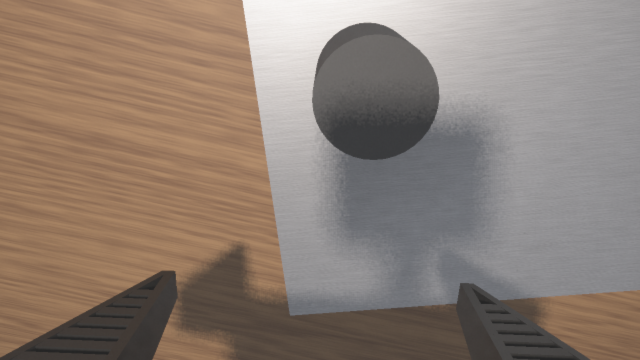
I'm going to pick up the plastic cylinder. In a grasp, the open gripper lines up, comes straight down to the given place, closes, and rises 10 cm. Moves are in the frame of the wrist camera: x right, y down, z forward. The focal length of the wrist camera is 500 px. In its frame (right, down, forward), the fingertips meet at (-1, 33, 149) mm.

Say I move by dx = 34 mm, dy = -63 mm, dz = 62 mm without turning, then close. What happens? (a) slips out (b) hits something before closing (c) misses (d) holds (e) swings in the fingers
d
